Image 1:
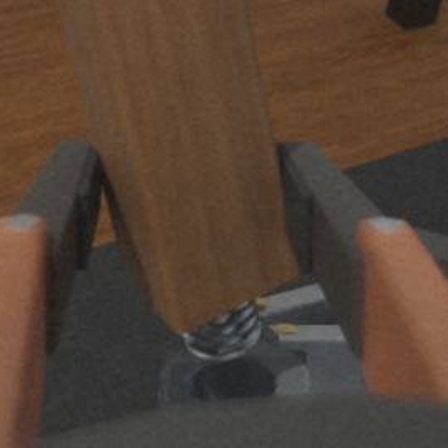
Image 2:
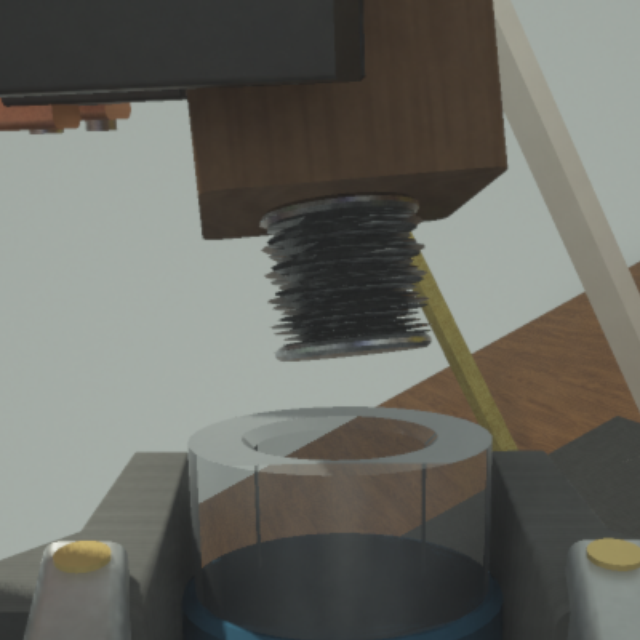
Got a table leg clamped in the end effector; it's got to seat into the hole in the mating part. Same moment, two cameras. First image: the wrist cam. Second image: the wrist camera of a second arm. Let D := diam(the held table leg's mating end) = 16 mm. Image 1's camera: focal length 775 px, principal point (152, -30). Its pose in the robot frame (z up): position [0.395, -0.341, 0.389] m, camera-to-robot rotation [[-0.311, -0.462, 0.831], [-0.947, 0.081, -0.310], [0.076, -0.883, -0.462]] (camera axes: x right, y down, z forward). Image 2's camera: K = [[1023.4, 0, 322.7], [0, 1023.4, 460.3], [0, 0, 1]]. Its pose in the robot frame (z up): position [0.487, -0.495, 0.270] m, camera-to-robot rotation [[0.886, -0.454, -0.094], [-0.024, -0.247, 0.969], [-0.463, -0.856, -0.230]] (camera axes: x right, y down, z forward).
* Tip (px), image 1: (223, 335)
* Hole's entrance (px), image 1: (233, 378)
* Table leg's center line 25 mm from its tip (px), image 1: (197, 221)
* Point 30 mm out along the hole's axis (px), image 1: (223, 228)
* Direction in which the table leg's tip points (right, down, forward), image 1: [0.22, 0.96, 0.17]
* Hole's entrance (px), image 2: (339, 436)
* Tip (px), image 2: (353, 354)
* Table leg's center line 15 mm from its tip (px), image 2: (338, 199)
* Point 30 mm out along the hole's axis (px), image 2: (335, 117)
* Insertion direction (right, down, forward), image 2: [0.02, 0.97, 0.25]
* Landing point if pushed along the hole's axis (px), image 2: (354, 433)
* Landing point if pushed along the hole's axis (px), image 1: (226, 375)
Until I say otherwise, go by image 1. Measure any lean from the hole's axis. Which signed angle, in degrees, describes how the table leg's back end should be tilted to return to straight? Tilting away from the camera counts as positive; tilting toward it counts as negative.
+8°
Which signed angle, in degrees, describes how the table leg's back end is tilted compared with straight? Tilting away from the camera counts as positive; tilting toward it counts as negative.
-8°
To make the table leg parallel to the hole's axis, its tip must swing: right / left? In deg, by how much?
8° left
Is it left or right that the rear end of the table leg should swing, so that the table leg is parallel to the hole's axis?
Right
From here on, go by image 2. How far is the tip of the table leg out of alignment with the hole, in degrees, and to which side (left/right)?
5 degrees, right
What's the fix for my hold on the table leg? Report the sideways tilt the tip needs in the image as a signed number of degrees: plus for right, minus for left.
-5°
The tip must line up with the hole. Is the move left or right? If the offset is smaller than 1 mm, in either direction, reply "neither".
Left
